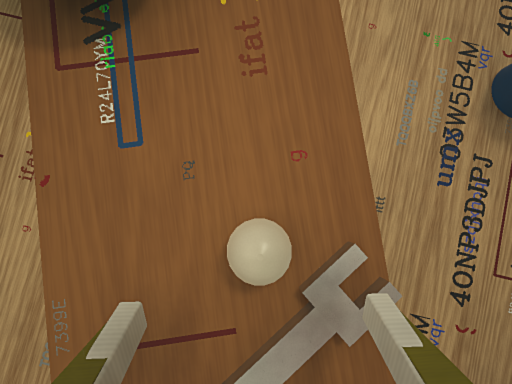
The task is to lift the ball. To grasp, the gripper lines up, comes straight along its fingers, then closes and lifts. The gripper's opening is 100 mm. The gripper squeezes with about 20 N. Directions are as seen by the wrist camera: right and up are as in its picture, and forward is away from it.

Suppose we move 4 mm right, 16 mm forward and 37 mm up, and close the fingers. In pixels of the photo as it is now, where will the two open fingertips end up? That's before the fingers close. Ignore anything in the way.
(167, 227) and (358, 222)

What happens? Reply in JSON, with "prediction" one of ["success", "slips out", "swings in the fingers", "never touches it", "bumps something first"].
{"prediction": "slips out"}

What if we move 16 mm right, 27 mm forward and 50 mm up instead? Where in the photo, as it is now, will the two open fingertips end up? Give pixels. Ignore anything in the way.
(194, 201) and (370, 196)

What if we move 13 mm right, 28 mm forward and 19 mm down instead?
(189, 323) and (364, 317)

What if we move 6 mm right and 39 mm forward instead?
(184, 281) and (345, 276)
